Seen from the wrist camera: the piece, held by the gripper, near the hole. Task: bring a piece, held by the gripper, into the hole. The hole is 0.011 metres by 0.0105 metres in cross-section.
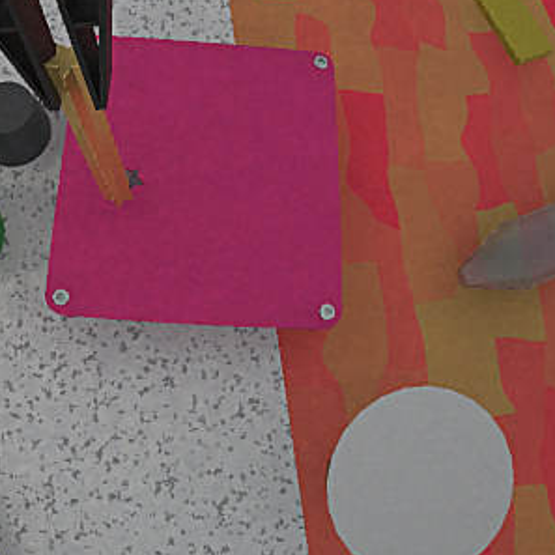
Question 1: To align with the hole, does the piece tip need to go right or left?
right
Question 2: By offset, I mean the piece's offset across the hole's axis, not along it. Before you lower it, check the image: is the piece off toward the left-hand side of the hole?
Yes
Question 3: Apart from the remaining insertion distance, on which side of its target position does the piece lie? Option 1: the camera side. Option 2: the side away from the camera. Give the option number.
1
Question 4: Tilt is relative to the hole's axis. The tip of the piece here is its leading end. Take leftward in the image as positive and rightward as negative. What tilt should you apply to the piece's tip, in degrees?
5°
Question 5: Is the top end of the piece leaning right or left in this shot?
Left.
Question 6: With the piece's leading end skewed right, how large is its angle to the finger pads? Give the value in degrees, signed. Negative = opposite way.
-3
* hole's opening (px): [129, 178]
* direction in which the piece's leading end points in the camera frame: [-0.03, 0.41, 0.91]
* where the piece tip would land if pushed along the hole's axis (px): [119, 197]
